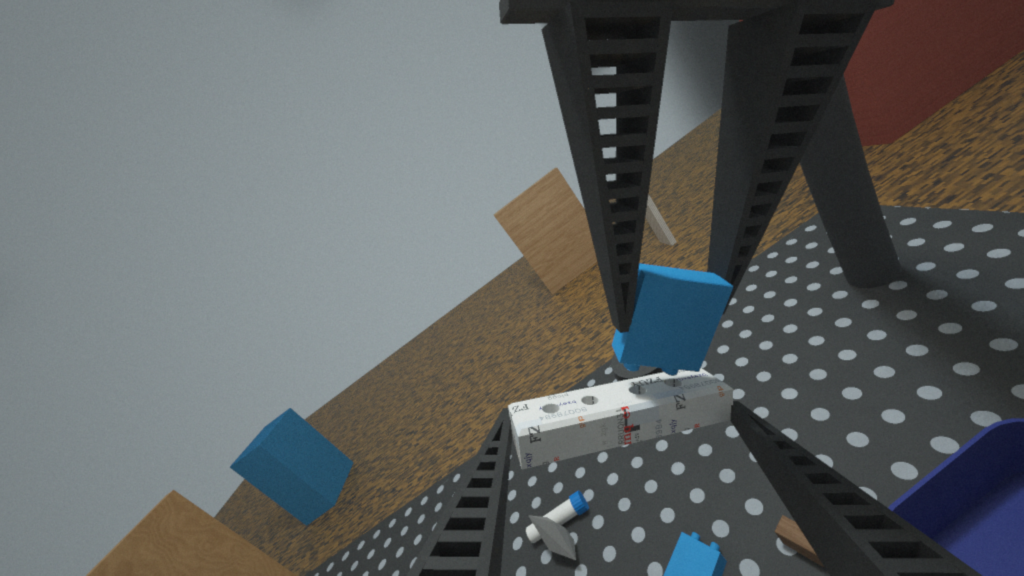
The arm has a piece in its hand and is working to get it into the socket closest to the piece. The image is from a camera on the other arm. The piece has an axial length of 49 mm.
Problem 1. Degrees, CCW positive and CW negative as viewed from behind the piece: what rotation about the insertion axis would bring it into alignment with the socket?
11.3°
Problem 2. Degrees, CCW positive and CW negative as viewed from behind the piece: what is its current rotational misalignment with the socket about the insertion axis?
-11.3°
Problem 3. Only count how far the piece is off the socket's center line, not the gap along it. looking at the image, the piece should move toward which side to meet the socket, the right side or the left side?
the right side
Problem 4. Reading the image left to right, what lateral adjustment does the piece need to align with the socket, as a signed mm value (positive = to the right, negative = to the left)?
+2.2 mm
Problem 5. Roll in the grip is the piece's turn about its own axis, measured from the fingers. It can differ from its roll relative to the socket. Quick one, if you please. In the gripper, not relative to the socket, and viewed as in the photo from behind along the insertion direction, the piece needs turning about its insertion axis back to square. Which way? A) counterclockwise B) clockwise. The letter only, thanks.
A
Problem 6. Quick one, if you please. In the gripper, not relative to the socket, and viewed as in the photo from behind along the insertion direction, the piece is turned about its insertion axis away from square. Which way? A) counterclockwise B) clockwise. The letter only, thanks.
B
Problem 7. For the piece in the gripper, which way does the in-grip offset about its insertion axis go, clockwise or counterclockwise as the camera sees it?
clockwise
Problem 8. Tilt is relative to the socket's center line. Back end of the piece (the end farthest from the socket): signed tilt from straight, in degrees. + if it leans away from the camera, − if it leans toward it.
-4.8°
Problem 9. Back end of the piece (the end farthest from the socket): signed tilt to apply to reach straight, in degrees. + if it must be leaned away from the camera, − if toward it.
4.8°
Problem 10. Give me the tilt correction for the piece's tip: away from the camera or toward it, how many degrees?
Toward the camera, 4.8°
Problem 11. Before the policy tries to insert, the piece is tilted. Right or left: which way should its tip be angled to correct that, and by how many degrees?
Right, 16.0 degrees
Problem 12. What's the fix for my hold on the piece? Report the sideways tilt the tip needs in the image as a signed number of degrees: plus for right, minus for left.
16.0°
